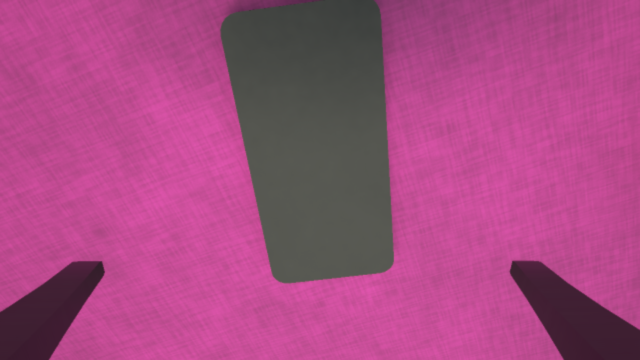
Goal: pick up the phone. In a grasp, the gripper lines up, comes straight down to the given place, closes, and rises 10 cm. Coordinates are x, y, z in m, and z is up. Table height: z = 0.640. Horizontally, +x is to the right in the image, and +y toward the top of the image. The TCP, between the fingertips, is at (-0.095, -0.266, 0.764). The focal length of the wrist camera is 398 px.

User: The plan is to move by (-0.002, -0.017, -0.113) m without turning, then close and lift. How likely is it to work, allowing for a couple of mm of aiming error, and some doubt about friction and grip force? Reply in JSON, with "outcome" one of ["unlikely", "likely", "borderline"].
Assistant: {"outcome": "borderline"}

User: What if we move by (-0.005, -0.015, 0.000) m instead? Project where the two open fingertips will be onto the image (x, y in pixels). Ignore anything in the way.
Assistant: (96, 309) and (482, 308)

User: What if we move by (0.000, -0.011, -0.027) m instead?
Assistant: (150, 241) and (469, 242)

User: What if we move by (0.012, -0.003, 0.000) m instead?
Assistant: (150, 274) and (551, 274)

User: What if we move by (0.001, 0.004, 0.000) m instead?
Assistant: (102, 254) and (516, 254)

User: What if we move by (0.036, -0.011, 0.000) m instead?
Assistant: (245, 296) and (630, 295)
